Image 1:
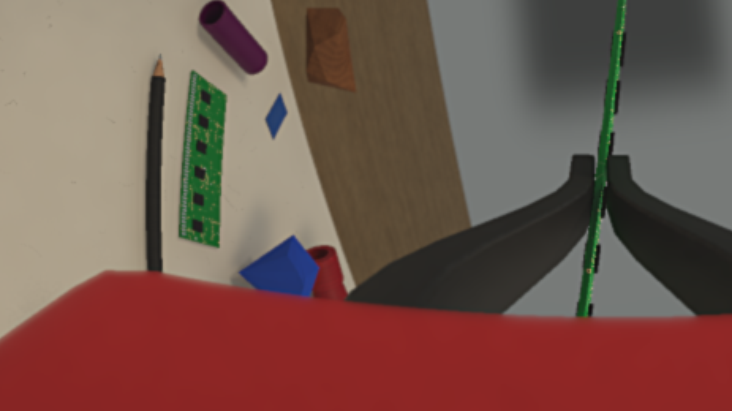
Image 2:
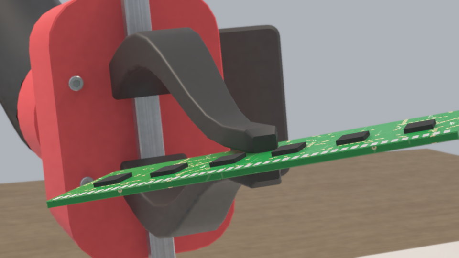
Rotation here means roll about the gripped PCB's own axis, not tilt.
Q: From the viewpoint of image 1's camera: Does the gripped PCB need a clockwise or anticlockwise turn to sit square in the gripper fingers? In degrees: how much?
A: anticlockwise, 6.5 deg
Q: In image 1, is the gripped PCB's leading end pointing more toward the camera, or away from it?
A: away
